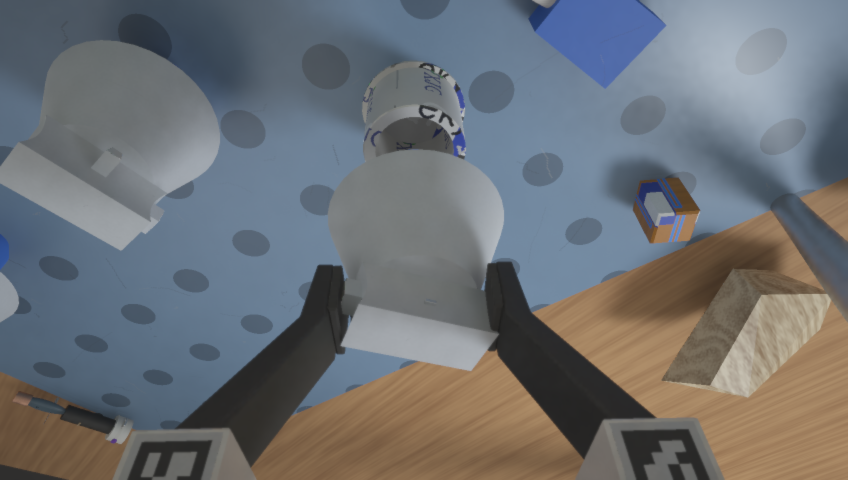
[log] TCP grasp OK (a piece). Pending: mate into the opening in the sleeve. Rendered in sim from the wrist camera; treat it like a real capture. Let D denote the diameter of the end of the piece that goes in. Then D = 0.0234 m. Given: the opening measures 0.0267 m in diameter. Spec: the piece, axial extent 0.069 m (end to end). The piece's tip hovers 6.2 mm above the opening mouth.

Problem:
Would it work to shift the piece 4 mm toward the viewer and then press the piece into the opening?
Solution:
Yes. It's already straight, so go ahead.
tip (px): [414, 172]
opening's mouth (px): [414, 152]
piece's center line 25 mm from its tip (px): [416, 220]
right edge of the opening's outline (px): [453, 151]
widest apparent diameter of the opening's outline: 78 px
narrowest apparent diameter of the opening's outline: 67 px
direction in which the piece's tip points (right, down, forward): [-0.03, -0.68, 0.74]
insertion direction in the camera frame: [-0.03, -0.68, 0.74]
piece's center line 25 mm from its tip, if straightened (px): [416, 220]
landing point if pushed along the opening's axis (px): [414, 161]
